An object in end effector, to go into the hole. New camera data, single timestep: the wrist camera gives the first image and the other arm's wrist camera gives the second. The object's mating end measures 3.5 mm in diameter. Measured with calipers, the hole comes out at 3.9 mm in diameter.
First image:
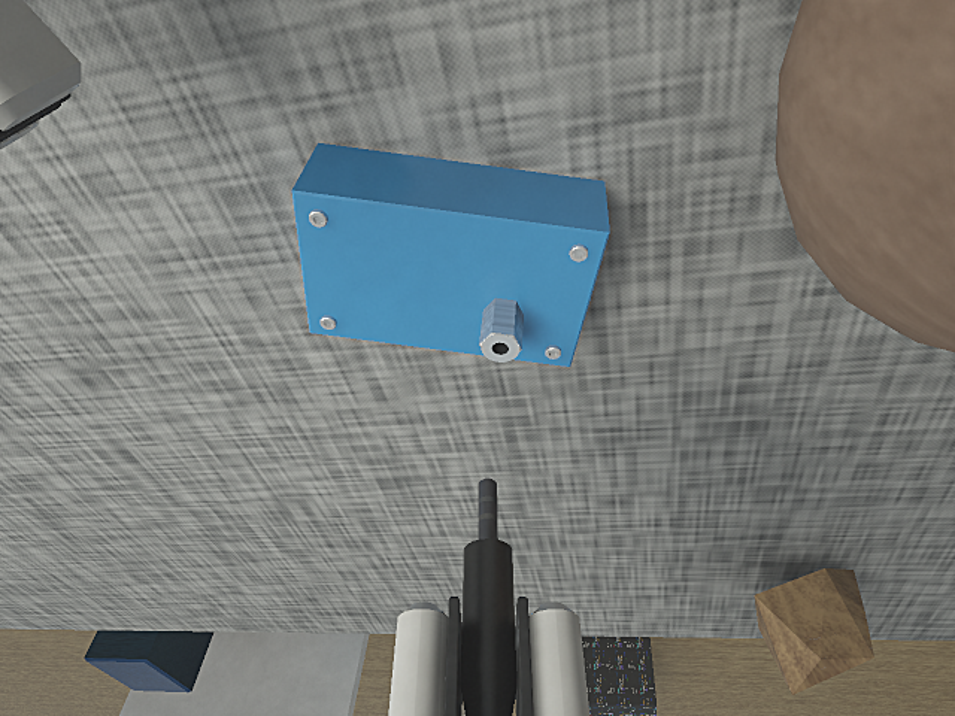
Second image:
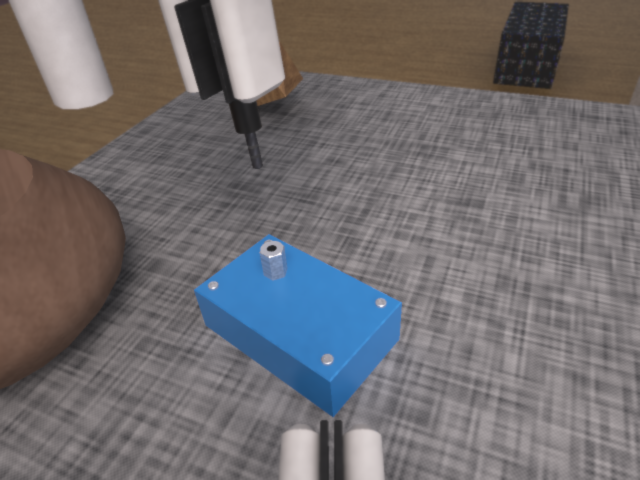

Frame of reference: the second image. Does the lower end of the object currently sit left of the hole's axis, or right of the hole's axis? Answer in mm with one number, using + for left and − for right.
0.0

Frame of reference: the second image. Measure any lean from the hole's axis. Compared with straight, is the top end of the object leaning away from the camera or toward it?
Away

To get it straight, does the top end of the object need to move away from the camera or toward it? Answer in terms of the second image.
Toward

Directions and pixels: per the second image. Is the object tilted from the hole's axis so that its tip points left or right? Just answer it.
Right

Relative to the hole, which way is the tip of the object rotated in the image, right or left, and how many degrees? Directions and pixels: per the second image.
Right, 3.5 degrees
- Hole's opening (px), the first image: (500, 348)
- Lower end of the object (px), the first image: (487, 481)
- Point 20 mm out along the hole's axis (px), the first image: (494, 417)
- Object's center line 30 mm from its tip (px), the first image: (488, 646)
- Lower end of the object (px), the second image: (258, 167)
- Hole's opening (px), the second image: (271, 248)
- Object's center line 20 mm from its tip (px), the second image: (244, 109)
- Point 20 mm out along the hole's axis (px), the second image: (264, 205)
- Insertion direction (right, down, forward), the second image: [0.06, 0.76, 0.64]
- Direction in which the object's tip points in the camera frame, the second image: [0.13, 0.79, 0.61]
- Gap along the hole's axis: 35.7 mm
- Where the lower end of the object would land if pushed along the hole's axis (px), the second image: (271, 248)
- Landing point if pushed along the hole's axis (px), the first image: (499, 348)
